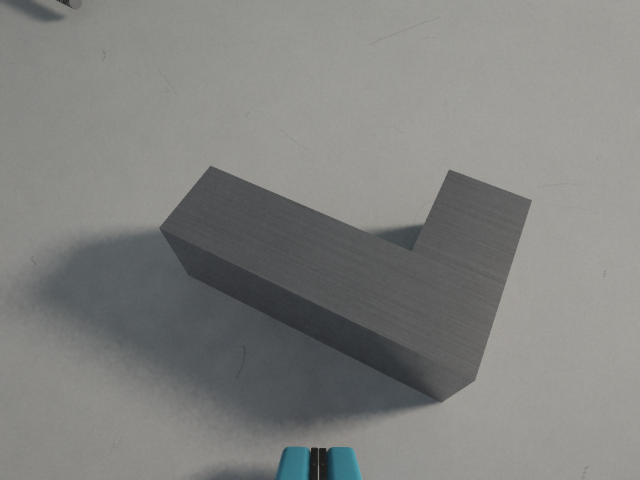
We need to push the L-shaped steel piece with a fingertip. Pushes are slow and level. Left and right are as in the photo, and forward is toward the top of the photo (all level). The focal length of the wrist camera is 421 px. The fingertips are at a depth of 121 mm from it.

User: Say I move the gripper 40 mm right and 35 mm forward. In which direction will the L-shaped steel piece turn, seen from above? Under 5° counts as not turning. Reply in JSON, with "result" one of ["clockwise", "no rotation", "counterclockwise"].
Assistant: {"result": "counterclockwise"}
